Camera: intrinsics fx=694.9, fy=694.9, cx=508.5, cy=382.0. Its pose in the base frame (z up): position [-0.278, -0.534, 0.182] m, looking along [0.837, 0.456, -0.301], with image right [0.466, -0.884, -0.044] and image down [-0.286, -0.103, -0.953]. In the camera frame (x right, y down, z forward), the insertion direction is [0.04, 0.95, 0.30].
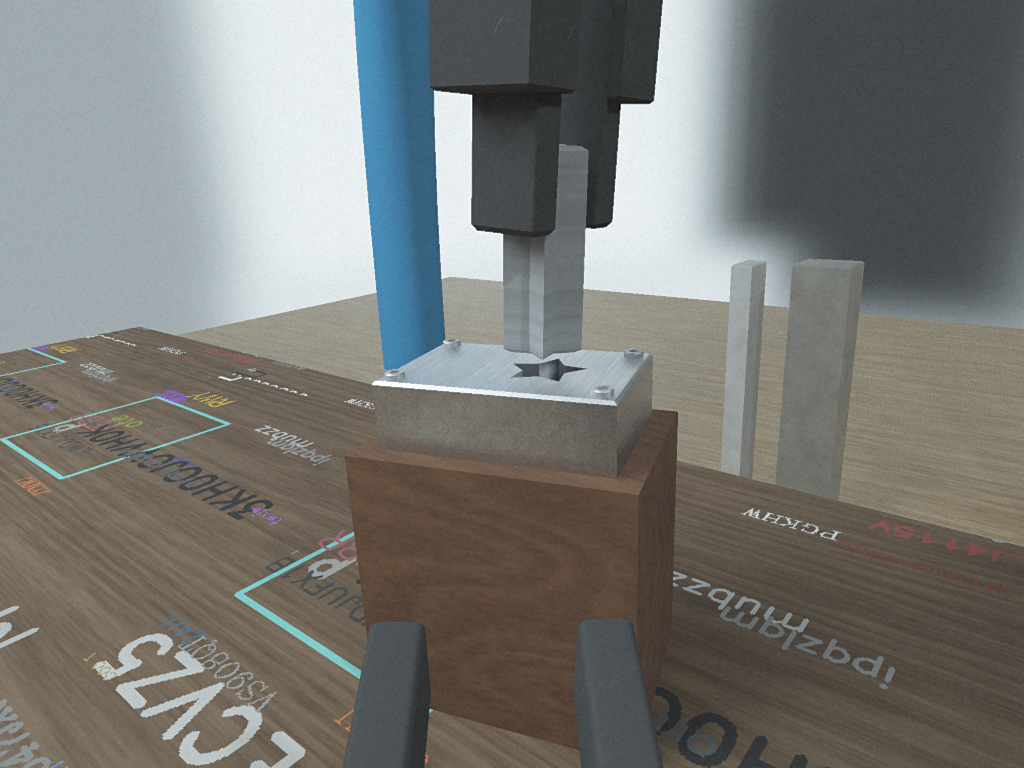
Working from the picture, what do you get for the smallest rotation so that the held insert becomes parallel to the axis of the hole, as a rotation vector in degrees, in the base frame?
[-4, 3, 0]

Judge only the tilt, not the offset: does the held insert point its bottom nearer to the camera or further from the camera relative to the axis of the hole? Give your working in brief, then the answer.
If it were straight, the held insert would be seen about 75° from end-on
It's seen about 71° from end-on
Its top leans 75 - 71 = 4° nearer to the camera, so its bottom points further from the camera
=> Further

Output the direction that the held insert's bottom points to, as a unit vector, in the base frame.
[0.04, 0.07, -1.00]

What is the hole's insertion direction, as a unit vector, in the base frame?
[0.00, 0.00, -1.00]

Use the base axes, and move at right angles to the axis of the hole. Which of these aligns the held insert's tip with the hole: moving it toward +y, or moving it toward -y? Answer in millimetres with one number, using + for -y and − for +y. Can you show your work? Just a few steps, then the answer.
Move to the right ≈ 0.9 mm, along [0.43, -0.90, 0.00]
Move further from the camera ≈ -0.3 mm, along [0.90, 0.43, 0.00]
y: 0.9 × -0.9 + -0.3 × 0.43 = -0.9 mm
=> +0.9

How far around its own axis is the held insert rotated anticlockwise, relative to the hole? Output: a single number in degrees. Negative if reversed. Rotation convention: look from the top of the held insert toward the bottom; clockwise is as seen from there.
-16

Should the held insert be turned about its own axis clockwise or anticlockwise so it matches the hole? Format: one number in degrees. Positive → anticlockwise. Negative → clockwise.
+16

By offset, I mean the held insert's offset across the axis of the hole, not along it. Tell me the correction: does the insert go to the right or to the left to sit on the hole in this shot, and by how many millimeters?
To the right, 0.9 millimeters

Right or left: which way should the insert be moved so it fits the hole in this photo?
right

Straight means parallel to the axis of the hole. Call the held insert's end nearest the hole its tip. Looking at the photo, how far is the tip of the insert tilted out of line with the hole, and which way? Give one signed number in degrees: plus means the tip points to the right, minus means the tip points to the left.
-2°

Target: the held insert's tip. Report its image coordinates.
(542, 348)

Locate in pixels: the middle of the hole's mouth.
(545, 369)

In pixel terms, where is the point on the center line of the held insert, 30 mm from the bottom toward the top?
(543, 256)

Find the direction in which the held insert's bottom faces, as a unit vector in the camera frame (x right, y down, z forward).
[0.00, 0.93, 0.37]

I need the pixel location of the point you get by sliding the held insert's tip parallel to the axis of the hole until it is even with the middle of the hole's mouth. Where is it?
(542, 369)
